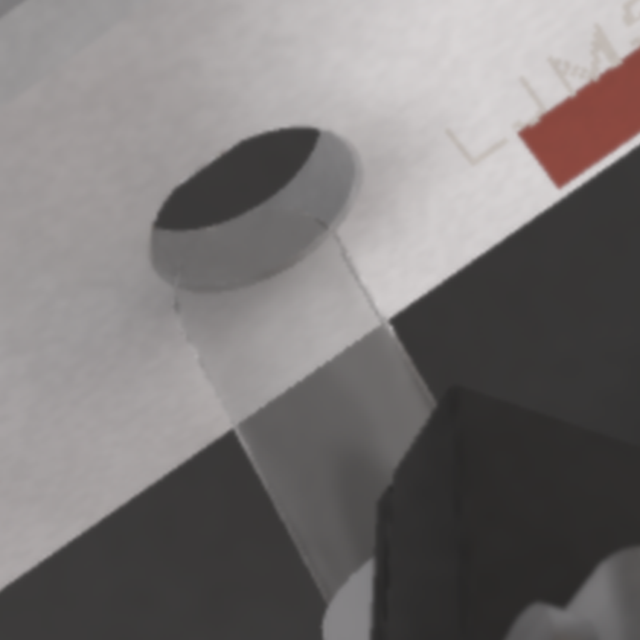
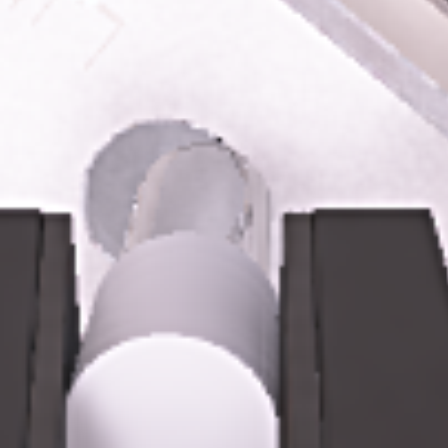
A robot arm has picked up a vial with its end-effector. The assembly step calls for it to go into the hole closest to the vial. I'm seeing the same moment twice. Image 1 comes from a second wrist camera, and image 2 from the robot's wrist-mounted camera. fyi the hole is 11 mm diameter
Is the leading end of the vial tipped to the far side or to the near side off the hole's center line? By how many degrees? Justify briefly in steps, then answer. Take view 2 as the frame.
Leading end at (204, 204)
30 mm back along its center line: (175, 392)
If it were straight, that would be at (192, 371)
The difference has a component of 22.1 px to the far side
At about 17.82 px/mm, that's 22.1 / 17.82 = 1.2 mm
Its rear end leans asin(1.2 / 30) = 2° that way, so its leading end points to the near side
So: Near side, 2°
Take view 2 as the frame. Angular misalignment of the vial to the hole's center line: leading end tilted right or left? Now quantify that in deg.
Right, 1°
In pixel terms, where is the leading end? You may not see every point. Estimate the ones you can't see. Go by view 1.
(250, 266)
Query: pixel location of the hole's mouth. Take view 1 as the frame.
(257, 212)
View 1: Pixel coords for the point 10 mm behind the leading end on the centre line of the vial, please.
(334, 416)
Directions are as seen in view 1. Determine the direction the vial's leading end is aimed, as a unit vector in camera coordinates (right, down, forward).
[-0.45, -0.77, 0.45]
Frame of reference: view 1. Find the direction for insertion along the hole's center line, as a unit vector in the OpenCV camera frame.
[-0.47, -0.78, 0.41]
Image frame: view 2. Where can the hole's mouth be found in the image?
(164, 201)
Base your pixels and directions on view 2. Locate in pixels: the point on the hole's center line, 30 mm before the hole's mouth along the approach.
(141, 366)
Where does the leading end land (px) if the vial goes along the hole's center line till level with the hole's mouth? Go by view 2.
(205, 199)
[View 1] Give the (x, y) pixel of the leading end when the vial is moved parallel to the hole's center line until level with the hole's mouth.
(241, 249)
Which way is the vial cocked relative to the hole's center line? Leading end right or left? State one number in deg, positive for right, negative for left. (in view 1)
1
